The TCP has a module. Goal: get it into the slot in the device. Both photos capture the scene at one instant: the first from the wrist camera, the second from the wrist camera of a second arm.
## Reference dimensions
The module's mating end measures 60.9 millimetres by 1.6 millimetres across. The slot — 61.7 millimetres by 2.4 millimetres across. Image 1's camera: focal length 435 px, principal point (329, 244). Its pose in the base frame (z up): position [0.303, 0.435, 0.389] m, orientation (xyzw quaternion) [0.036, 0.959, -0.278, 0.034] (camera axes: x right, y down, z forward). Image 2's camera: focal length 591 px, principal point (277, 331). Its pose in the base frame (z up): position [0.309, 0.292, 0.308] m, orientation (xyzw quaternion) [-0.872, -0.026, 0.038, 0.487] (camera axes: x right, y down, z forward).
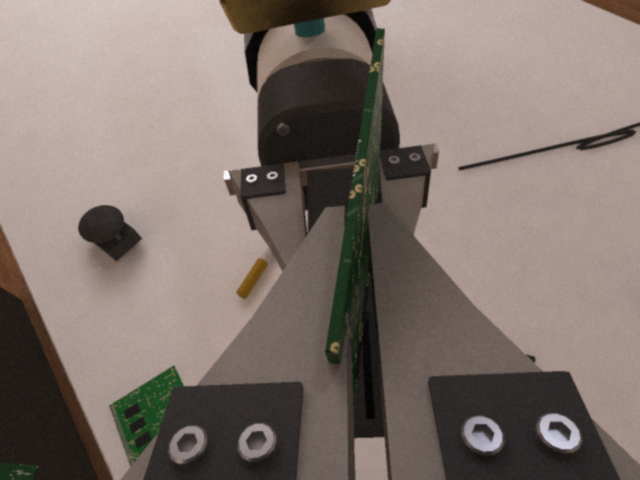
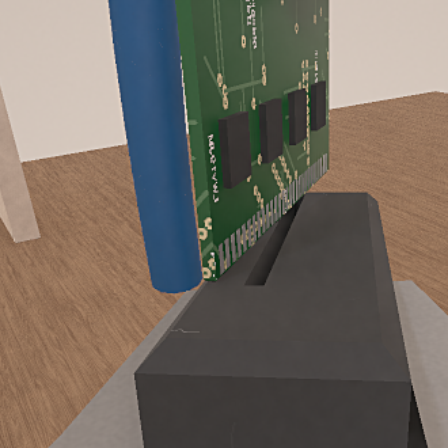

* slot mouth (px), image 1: (363, 304)
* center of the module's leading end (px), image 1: (363, 302)
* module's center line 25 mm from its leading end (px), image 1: (362, 265)
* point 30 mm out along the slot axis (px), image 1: (363, 269)
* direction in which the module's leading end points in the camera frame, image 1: [0.08, 0.47, 0.88]
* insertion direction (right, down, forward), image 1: [0.08, 0.40, 0.92]
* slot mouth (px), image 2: (283, 226)
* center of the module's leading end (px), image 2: (283, 211)
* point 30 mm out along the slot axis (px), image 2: (278, 19)
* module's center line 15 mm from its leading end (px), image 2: (279, 113)
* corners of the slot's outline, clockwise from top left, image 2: (294, 194), (305, 194), (264, 285), (243, 284)
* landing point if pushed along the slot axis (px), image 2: (283, 226)
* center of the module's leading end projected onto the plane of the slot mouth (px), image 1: (363, 304)
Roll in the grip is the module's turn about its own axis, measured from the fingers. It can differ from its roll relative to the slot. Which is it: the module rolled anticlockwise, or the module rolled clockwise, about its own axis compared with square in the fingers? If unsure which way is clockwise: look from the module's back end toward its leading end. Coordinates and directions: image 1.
clockwise
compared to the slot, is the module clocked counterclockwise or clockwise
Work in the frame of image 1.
clockwise
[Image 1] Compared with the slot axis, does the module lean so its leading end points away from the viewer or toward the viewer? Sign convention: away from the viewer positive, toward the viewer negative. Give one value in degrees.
-4.5
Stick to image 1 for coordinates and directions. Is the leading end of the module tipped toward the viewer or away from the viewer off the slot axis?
toward
